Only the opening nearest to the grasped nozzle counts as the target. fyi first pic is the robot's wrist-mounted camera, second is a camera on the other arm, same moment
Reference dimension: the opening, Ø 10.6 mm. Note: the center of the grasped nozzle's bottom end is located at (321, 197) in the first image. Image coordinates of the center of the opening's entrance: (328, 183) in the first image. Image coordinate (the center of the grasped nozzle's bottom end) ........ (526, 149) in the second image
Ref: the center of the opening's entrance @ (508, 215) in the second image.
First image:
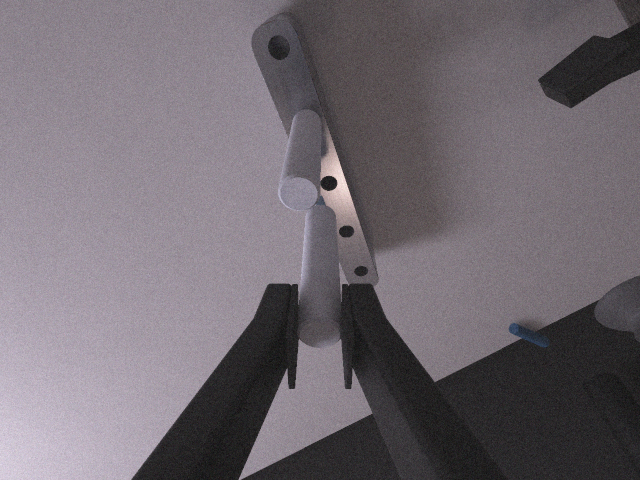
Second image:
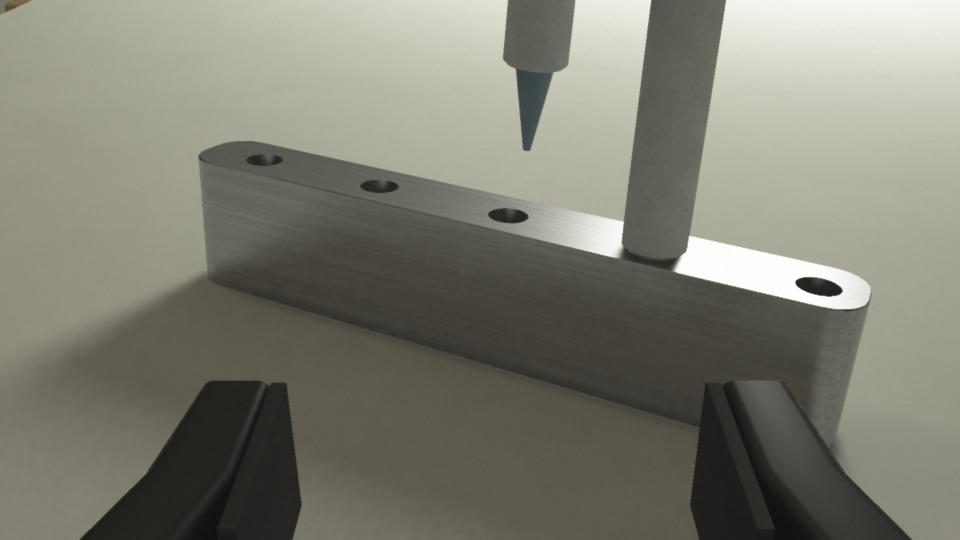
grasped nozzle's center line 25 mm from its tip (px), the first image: (320, 220)
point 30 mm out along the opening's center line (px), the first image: (329, 209)
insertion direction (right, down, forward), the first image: [0.01, -0.61, 0.79]
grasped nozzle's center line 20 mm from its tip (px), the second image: (534, 72)
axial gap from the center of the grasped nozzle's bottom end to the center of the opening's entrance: 0.0171 m
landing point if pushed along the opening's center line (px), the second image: (522, 211)
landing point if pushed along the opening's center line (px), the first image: (321, 182)
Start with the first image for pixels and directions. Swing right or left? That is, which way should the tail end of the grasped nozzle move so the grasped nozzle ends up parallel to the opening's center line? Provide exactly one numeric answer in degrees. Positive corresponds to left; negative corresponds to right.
0.2
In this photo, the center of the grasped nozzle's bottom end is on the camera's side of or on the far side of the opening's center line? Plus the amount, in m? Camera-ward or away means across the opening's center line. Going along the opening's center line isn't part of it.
0.0005 m to the camera's side
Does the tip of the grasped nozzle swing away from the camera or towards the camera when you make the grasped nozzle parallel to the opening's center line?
towards
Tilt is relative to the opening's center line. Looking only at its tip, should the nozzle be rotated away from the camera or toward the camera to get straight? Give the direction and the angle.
Toward the camera, 2.0°
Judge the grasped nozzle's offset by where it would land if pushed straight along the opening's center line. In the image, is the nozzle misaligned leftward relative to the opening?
Yes
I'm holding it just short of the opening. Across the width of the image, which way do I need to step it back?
To the right.
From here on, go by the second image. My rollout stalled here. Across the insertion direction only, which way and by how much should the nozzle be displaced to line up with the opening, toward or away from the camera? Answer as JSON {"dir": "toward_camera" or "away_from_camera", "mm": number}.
{"dir": "toward_camera", "mm": 3.3}
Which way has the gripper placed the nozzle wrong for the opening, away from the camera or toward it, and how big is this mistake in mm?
Away from the camera, 3.3 mm.
